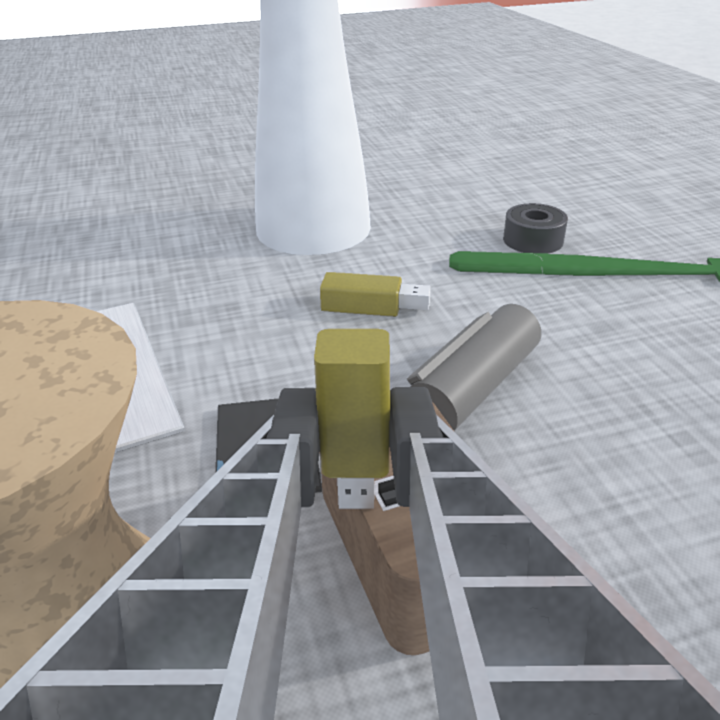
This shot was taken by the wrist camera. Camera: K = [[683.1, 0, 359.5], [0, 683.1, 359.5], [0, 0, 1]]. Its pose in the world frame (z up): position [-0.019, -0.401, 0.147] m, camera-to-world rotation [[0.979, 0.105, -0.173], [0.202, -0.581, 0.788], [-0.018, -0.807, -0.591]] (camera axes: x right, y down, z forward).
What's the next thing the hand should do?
Roll the held connector 22 degrees anticlockwise, as seen from its tail end. Shift the held connector 9.0 mm to the right and 2.1 mm away from the viewer. Then slide it straight in.

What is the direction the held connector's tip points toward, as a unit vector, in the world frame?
[0.00, 0.00, -1.00]

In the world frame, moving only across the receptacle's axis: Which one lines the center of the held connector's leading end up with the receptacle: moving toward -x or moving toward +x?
+x

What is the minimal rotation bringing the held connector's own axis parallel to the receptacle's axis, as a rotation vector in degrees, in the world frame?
[0, 0, 0]

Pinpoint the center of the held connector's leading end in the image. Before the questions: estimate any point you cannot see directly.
(357, 497)

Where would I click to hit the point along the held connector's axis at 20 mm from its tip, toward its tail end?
(355, 433)

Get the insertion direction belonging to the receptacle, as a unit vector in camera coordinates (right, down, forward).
[0.02, 0.81, 0.59]

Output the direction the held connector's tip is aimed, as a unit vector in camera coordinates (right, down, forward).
[0.02, 0.81, 0.59]

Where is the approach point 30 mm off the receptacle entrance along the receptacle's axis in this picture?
(397, 390)

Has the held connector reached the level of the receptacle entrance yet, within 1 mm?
yes

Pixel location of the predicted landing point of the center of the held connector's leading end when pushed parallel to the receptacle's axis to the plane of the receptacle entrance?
(357, 497)

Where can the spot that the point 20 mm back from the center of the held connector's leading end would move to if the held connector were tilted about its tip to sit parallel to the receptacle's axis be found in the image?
(355, 433)
